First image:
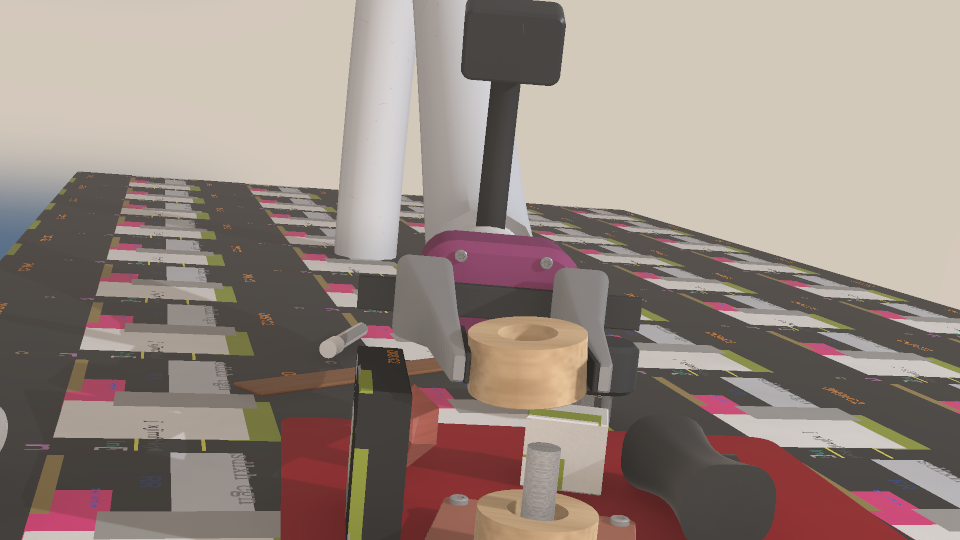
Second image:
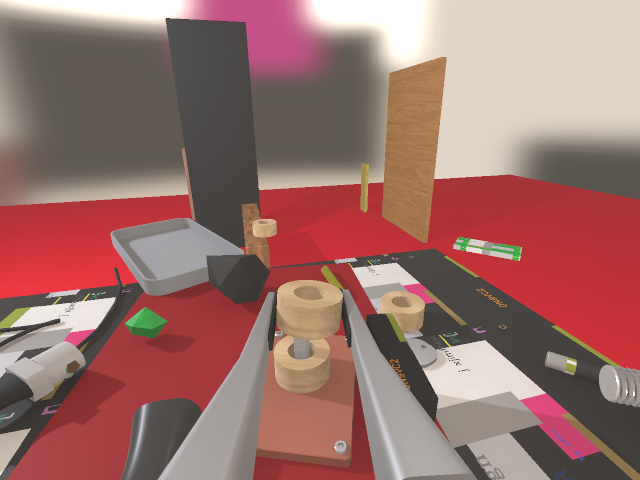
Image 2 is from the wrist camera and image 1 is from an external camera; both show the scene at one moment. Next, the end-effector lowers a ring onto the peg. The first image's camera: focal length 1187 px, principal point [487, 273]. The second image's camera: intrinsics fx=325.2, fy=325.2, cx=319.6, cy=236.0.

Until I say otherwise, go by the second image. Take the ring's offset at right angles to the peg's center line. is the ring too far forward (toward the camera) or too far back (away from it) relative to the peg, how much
too far forward, 16.7 mm

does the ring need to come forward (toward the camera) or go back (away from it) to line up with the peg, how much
back, 16.7 mm

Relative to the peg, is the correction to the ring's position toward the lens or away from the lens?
Away from the lens

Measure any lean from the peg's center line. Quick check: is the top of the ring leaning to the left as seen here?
No.

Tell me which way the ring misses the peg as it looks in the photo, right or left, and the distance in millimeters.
Right, 4.4 millimeters

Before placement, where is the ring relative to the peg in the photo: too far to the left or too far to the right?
It's too far to the right.

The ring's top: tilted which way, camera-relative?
Away from the camera.
